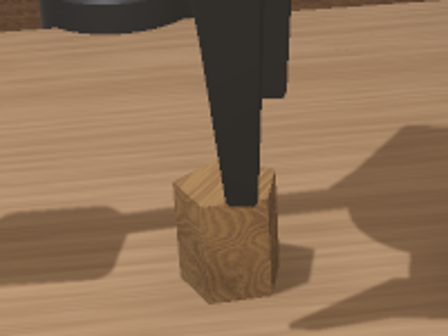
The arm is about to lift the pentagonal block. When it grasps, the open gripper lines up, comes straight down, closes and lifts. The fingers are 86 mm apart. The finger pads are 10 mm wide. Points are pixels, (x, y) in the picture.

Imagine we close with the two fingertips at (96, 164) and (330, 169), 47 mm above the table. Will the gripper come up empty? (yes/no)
yes
